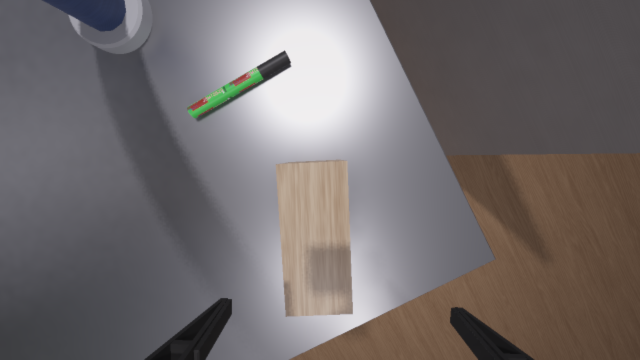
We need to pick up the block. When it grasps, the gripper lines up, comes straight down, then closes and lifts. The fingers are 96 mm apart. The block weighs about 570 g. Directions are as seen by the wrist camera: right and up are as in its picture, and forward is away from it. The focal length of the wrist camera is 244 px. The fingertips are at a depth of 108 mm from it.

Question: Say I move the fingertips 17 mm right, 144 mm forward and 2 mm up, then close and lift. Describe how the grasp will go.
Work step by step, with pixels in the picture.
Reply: Open fingertips: (299, 232) and (392, 235)
Their height above the table: 74 mm
Way in: a finger hits the block at (296, 237).
Answer: A finger hits the block on the way in.
